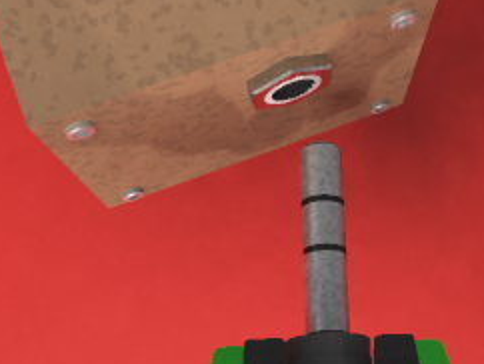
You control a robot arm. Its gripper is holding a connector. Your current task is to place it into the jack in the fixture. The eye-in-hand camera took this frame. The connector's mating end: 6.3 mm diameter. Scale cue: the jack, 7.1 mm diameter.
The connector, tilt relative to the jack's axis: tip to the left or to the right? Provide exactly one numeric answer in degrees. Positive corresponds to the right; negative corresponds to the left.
18
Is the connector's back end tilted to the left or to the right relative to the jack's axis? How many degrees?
18 degrees left
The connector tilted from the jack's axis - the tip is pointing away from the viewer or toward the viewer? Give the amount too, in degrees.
11 degrees away
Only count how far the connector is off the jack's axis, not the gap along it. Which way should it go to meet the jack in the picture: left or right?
Left
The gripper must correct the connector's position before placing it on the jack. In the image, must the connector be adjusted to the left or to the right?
To the left
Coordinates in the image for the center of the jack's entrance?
[293, 89]
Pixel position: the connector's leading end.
[320, 146]
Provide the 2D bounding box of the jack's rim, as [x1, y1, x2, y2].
[271, 78, 314, 100]
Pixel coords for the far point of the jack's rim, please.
[296, 96]
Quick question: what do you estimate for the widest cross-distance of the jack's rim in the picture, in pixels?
46
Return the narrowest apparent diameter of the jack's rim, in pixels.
15
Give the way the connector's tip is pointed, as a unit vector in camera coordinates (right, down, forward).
[-0.05, -0.95, 0.31]
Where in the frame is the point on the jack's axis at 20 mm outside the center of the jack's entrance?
[341, 210]
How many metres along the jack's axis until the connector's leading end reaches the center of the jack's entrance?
0.010 m
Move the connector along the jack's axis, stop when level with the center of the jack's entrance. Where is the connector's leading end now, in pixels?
[298, 90]
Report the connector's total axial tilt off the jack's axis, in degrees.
21
